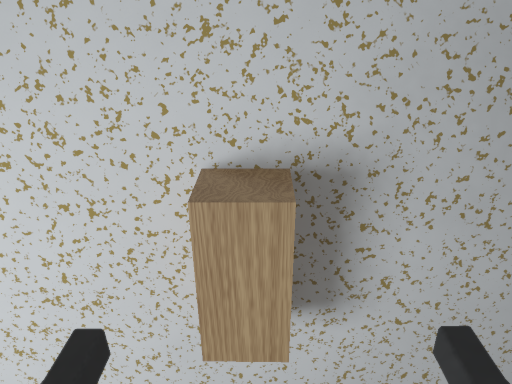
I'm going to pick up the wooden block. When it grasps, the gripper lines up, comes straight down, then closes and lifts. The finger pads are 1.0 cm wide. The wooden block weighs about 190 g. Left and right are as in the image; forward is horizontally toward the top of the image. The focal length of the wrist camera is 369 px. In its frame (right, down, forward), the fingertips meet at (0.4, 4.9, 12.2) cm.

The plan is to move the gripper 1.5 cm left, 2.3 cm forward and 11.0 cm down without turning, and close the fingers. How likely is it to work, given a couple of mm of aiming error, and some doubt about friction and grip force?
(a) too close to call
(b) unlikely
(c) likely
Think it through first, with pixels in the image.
Open fingertips: (148, 162) and (336, 158)
Their height above the table: 1.8 cm
Way in: clear.
Between the pads: nothing. They close 0.7 cm to the side of it.
Answer: b
